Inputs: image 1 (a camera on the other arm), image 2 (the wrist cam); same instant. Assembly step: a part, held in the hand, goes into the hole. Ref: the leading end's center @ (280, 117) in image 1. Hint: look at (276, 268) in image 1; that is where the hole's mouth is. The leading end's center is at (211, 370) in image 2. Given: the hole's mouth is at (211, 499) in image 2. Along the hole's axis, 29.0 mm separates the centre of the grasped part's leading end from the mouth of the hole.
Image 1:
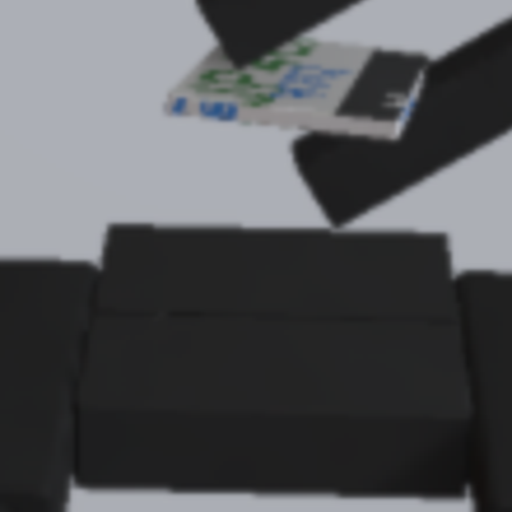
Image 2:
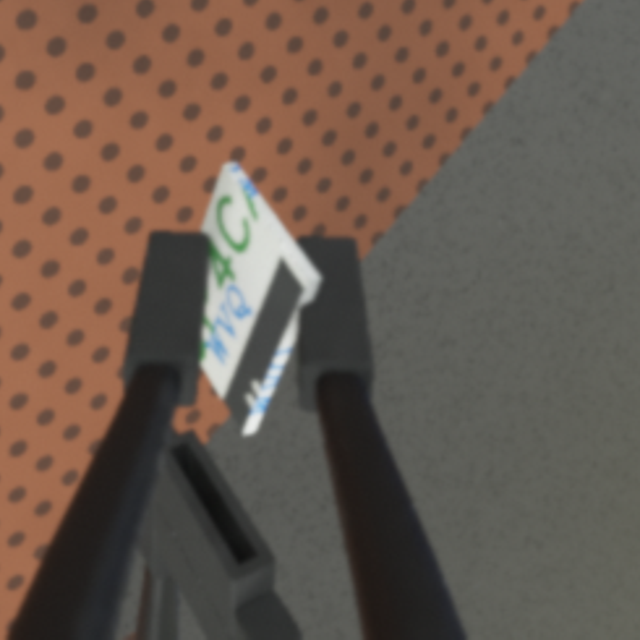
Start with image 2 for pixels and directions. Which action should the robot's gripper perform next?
Swing the part's tail end 15° to the left and 4° away from the viewer, pivoting on its leading end. Then push it straight in.
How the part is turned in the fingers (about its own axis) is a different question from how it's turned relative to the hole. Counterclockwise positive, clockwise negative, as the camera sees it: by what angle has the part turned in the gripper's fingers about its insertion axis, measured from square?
32°
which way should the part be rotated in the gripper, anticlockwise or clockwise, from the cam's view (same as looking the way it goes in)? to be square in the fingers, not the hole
clockwise
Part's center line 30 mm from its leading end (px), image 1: (326, 53)
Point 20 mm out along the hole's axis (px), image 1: (279, 160)
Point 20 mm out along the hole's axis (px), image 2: (211, 412)
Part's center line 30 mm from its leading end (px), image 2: (266, 228)
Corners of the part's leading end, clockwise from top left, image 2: (171, 314), (182, 311), (254, 432), (242, 435)
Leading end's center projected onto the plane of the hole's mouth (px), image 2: (211, 499)
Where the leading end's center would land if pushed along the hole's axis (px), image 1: (276, 267)
